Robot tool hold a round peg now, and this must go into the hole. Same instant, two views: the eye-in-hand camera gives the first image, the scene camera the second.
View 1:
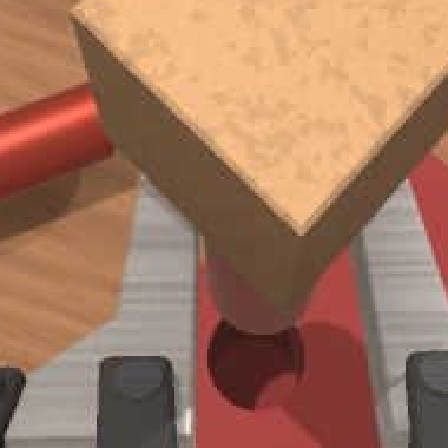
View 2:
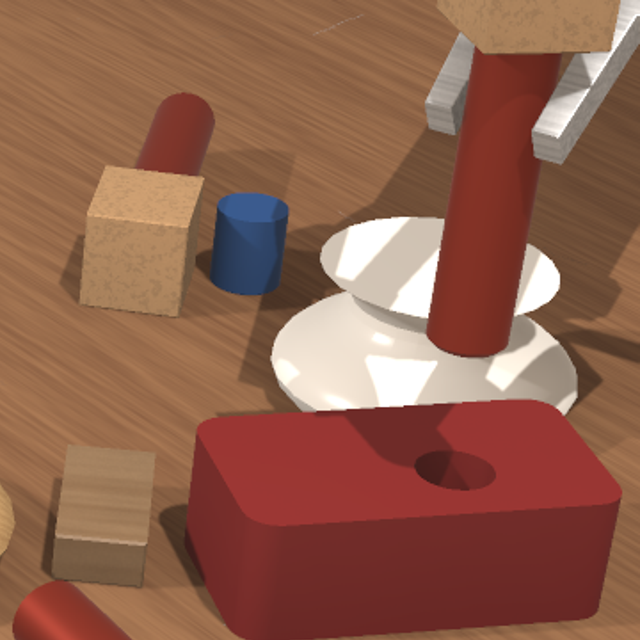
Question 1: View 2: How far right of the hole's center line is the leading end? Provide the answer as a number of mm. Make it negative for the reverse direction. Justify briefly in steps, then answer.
Leading end at (465, 343), hole at (455, 470)
Gap along the axis ≈ 34.9 mm
Pushed straight in, it lands at (443, 478)
Its miss has a component of 10.2 px left
Scale that way ≈ 4.44 px/mm
Offset = 10.2 / 4.44 = 2.3 mm
Answer: -2.3

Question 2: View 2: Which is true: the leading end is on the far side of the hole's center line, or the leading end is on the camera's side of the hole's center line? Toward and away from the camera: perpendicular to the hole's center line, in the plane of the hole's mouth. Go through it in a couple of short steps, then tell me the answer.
Leading end at (465, 343), hole at (455, 470)
Gap along the axis ≈ 34.9 mm
Pushed straight in, it lands at (443, 478)
Its miss has a component of 10.3 px towards the camera
Scale that way ≈ 2.09 px/mm
Offset = 10.3 / 2.09 = 4.9 mm
Answer: camera's side

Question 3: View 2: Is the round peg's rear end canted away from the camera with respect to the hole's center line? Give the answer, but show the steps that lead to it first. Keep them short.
Leading end at (465, 343)
50 mm back along its center line: (503, 132)
If it were straight, that would be at (500, 134)
The difference has a component of 3.1 px away from the camera
At about 1.8 px/mm, that's 3.1 / 1.8 = 1.7 mm
Its rear end leans asin(1.7 / 50) = 2° that way, so its leading end points towards the camera
Answer: yes
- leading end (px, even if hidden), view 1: (261, 277)
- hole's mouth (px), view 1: (255, 356)
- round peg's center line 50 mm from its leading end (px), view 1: (270, 191)
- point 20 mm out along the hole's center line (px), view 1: (257, 332)
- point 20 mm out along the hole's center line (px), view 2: (468, 393)
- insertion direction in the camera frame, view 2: [-0.02, 0.84, 0.55]
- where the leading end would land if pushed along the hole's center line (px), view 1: (257, 325)

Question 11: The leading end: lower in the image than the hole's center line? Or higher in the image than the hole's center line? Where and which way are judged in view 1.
higher

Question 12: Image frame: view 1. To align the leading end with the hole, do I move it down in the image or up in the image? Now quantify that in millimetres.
down, 5.4 mm
